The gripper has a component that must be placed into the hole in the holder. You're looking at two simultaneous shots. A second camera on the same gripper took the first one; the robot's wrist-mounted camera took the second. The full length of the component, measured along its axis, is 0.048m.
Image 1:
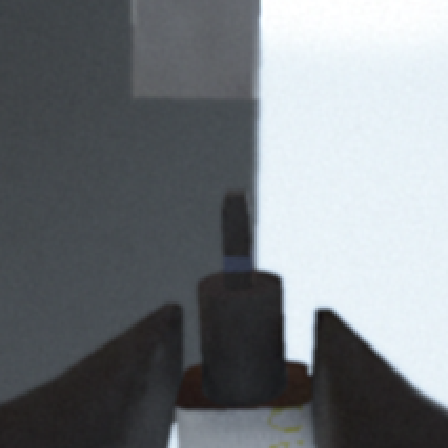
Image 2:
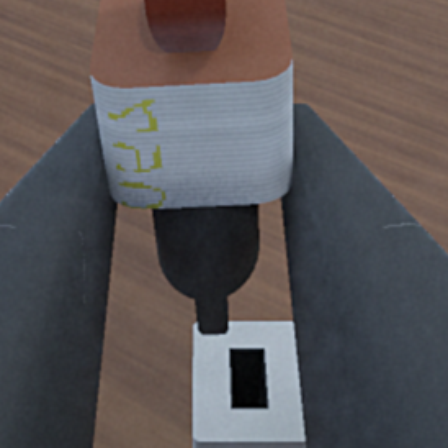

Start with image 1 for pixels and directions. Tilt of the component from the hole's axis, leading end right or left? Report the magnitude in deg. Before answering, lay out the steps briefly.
Leading end at (235, 192)
30 mm back along its center line: (247, 430)
If it were straight, that would be at (232, 430)
The difference has a component of 15.2 px right
At about 8.01 px/mm, that's 15.2 / 8.01 = 1.9 mm
Its back end leans asin(1.9 / 30) = 4° that way, so its leading end points left
Answer: left, 4°

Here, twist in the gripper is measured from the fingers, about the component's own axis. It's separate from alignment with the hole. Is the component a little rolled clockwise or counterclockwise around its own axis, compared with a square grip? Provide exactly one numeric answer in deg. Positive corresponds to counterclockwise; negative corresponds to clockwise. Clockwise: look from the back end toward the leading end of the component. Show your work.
Across its leading end, its midline runs from (225, 192) to (246, 191)
Square in the fingers, that would run from (225, 192) to (246, 191)
So it's rolled about 0°
Answer: 0

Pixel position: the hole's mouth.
(201, 97)

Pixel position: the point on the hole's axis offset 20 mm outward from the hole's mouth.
(200, 267)

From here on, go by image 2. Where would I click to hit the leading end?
(214, 314)

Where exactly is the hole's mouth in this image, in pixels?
(248, 377)

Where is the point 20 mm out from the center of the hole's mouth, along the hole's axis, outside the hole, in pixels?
(254, 255)

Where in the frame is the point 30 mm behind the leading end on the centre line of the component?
(196, 86)

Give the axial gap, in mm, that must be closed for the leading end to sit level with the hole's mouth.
10.8 mm

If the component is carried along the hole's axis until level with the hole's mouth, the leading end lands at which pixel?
(213, 377)

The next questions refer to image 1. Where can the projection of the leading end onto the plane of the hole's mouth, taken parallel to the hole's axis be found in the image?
(237, 98)
